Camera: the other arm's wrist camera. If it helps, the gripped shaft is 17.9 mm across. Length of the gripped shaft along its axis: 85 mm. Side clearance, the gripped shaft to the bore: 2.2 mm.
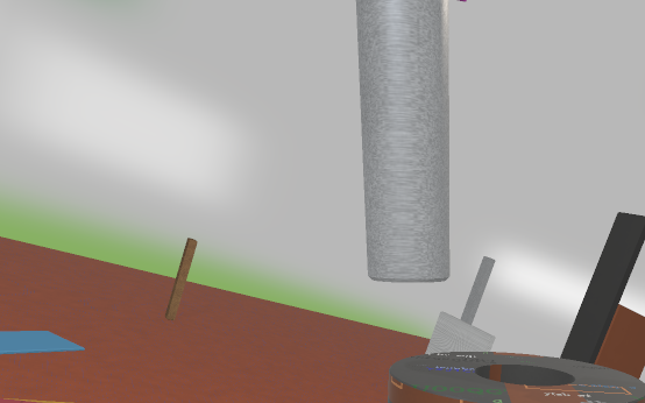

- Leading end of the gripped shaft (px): [409, 279]
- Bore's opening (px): [524, 374]
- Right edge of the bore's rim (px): [574, 376]
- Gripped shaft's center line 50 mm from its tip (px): [403, 27]
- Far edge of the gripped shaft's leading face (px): [413, 277]
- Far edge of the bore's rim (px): [519, 364]
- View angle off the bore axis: 79 degrees
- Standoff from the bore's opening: 18.6 mm
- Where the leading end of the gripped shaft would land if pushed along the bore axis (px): [406, 361]
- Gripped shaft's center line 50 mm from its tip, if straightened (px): [420, 37]

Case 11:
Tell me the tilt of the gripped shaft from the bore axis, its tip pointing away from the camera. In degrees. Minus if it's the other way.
+4

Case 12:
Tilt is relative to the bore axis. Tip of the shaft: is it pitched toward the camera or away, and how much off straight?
Away, 4°

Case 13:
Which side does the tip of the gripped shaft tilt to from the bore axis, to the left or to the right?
Right

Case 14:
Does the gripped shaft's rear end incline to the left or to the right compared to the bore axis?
Left

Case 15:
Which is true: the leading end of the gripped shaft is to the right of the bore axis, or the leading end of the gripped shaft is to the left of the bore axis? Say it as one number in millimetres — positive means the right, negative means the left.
-26.8

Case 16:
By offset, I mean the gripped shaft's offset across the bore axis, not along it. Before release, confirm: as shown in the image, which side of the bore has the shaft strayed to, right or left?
Left

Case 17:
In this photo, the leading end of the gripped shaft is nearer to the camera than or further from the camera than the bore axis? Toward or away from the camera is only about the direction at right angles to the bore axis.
Further

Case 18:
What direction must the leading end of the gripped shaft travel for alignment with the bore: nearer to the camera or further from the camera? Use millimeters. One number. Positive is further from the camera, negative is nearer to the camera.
-6.9
